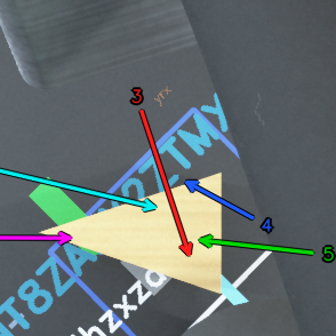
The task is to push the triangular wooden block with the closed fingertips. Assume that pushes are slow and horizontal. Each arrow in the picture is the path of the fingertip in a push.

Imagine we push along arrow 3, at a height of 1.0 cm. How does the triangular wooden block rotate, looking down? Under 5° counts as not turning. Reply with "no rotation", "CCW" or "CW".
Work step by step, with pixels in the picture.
The push goes from [141, 111] to [188, 253].
In the picture, it goes mostly down.
The center of mass is at [157, 232].
The push's line passes right of the center of mass.
Pushing down, right of the center of mass, turns it clockwise.
Answer: CW
